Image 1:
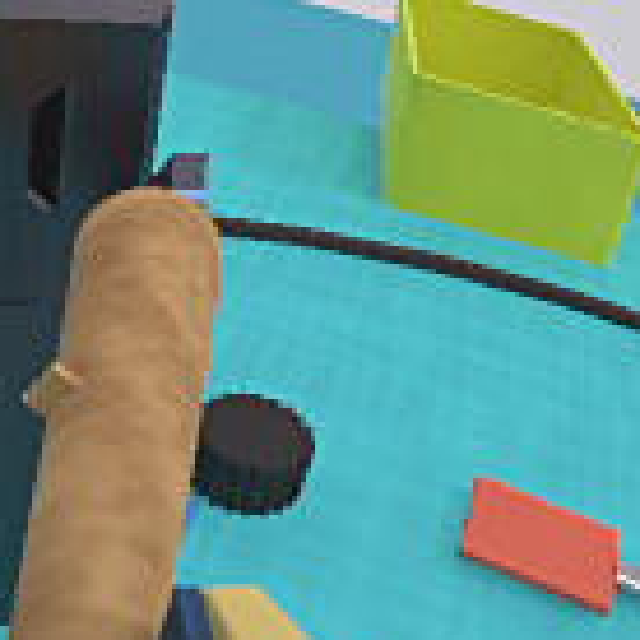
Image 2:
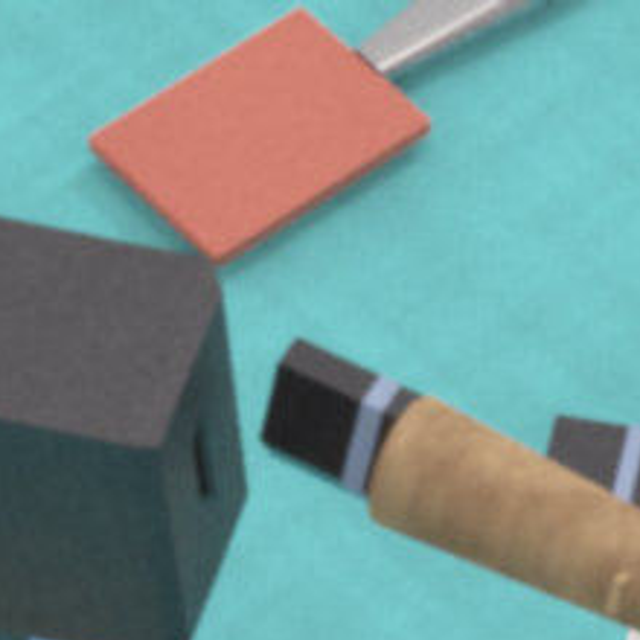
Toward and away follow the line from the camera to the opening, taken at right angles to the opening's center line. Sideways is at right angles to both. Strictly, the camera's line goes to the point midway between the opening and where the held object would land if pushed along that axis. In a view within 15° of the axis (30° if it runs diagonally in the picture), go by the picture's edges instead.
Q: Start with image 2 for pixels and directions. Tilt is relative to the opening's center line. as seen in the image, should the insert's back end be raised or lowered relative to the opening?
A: it should be raised.
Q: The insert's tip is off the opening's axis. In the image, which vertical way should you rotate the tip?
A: Down
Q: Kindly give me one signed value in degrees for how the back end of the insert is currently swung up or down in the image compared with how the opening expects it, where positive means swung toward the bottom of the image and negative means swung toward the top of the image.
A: +13°
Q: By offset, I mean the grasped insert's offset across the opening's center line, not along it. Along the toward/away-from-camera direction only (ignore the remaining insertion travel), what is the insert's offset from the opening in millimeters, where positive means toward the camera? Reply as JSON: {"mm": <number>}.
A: {"mm": -8.6}
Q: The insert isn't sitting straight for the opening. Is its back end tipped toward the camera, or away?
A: Toward
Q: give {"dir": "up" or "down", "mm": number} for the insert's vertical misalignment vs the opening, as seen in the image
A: {"dir": "up", "mm": 7.8}
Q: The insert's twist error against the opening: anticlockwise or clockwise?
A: The twist error is clockwise.
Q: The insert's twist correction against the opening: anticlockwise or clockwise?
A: The twist correction is anticlockwise.
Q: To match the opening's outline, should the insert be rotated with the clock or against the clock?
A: against
